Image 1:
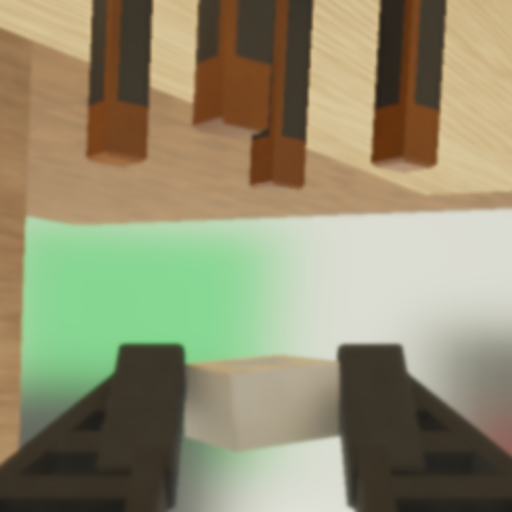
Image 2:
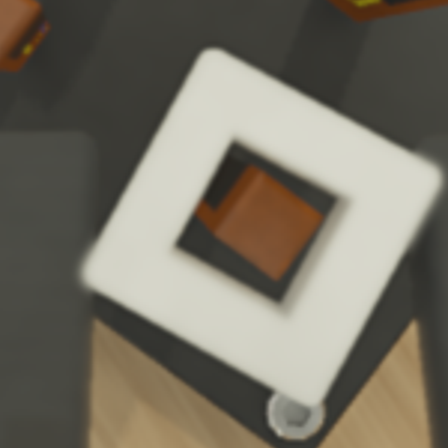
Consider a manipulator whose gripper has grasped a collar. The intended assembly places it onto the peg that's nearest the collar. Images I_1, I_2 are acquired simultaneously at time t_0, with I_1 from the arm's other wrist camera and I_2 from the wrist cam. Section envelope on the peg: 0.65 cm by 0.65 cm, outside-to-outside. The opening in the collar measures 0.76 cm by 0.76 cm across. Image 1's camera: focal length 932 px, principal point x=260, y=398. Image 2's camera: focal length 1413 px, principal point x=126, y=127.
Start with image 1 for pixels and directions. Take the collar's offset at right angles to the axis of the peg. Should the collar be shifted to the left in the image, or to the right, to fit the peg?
It should be shifted to the left.
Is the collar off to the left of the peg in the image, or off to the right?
It's off to the right.
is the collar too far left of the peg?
no
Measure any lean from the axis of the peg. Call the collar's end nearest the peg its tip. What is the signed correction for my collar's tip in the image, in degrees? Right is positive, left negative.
6°
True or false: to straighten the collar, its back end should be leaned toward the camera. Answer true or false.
true
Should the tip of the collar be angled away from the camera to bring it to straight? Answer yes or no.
yes
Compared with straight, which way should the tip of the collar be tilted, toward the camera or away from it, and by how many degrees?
Away from the camera, 4°
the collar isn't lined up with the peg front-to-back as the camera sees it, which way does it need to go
forward, toward the camera
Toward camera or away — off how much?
3.0 mm away from the camera.
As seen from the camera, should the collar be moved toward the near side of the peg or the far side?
near
